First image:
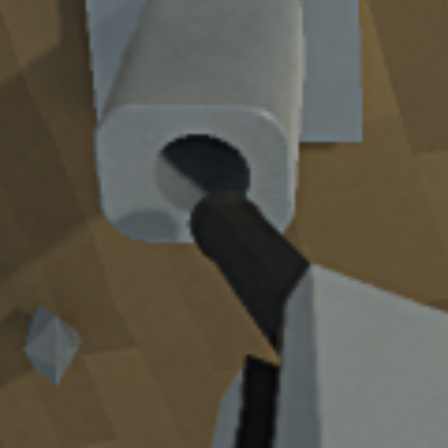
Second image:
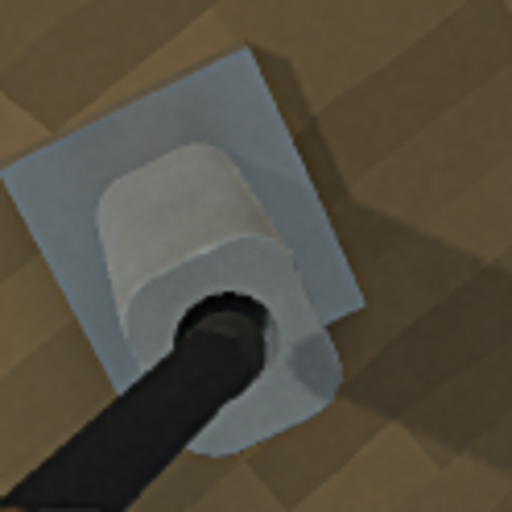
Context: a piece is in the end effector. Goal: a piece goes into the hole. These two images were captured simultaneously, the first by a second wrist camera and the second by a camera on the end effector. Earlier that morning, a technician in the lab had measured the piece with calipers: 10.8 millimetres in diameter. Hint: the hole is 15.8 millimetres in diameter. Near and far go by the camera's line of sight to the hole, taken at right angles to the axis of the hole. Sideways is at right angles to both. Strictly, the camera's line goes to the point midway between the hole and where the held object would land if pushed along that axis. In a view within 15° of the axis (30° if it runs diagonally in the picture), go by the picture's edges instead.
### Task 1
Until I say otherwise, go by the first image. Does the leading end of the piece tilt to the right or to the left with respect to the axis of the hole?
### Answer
left
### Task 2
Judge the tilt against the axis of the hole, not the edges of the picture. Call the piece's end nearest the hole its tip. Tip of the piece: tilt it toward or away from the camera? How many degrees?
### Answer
Toward, 24°
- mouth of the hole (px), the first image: (201, 175)
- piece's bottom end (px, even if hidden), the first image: (223, 222)
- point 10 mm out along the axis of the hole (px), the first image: (194, 207)
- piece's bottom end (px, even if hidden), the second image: (231, 347)
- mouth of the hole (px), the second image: (226, 343)
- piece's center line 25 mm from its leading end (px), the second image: (170, 406)
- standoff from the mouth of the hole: 13.1 mm
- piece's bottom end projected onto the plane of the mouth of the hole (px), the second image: (218, 314)
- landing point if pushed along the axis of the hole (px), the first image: (230, 179)
